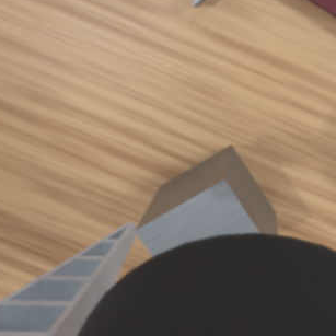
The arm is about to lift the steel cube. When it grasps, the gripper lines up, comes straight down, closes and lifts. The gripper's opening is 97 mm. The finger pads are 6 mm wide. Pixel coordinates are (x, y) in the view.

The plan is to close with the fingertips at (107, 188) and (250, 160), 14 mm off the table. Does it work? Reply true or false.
false
